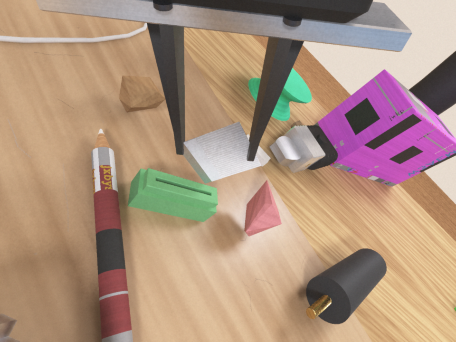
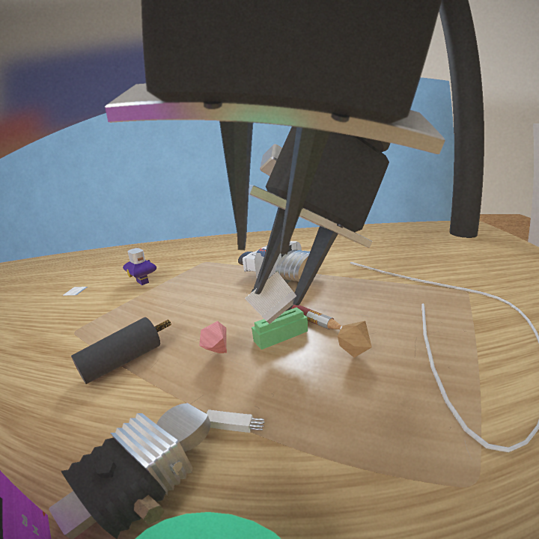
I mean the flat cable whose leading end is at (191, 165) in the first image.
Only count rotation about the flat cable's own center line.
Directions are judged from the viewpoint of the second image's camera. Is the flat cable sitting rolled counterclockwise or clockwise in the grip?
counterclockwise
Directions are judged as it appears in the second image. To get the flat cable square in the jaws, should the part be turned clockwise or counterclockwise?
clockwise
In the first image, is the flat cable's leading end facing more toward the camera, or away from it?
away
